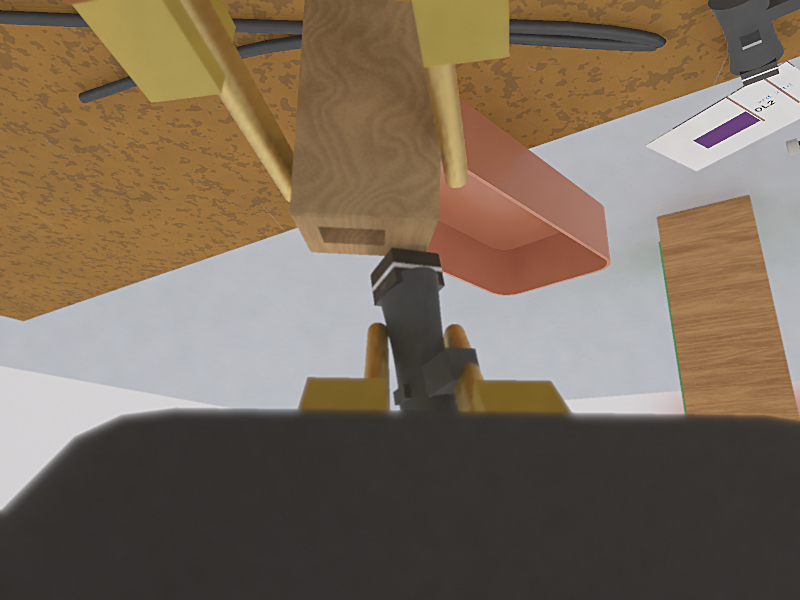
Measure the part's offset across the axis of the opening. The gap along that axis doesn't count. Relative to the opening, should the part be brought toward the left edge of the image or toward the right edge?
It should be brought toward the left edge.
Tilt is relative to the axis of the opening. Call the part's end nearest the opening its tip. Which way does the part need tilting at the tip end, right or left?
Right
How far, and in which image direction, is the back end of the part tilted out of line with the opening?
10° to the right
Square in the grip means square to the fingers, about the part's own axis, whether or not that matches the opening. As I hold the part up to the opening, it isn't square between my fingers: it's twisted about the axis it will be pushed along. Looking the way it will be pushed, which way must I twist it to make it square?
Counterclockwise
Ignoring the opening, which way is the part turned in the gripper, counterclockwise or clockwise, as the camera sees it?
It's turned clockwise in the gripper.
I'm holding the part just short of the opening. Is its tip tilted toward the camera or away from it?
Away from the camera.
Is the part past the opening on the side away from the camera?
Yes
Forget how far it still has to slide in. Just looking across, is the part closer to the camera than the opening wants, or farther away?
farther away
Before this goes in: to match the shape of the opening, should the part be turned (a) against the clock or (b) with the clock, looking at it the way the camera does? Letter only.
a
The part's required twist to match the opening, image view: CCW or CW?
CCW
